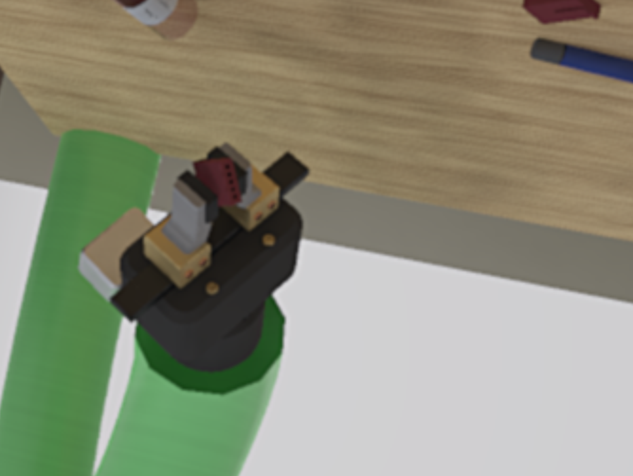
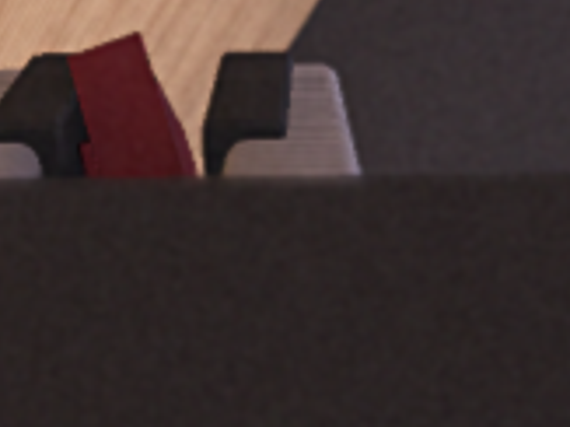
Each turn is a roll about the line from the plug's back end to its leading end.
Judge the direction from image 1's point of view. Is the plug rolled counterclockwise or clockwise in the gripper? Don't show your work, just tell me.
clockwise
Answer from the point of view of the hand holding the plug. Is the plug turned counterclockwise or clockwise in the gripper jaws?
counterclockwise
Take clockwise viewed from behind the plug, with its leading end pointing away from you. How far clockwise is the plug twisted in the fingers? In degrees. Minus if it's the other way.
-20.0
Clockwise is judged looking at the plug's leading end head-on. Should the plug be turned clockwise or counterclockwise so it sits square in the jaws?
counterclockwise
